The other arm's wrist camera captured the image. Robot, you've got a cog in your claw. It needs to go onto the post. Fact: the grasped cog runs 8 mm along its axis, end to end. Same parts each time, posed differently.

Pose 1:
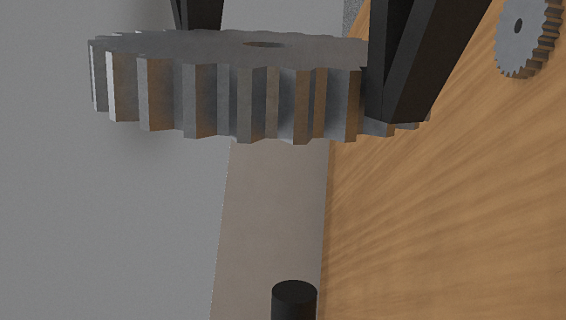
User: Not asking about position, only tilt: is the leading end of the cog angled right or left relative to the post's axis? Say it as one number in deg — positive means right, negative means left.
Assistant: 0
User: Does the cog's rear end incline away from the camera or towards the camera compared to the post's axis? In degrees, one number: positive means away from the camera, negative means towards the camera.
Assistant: 0
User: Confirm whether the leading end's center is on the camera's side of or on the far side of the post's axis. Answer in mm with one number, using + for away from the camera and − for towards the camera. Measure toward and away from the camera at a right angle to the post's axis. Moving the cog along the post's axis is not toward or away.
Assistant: 7.5
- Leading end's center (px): (266, 99)
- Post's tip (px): (294, 291)

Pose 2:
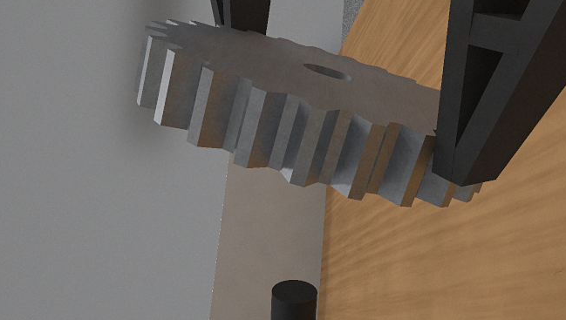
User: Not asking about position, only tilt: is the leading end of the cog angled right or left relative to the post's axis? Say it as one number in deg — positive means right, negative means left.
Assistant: -13
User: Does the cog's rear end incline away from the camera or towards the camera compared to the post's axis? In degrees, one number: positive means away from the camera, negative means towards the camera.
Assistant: -1
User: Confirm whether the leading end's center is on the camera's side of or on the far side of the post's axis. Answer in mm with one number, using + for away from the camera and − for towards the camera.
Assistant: 1.1
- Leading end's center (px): (311, 127)
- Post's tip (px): (294, 291)
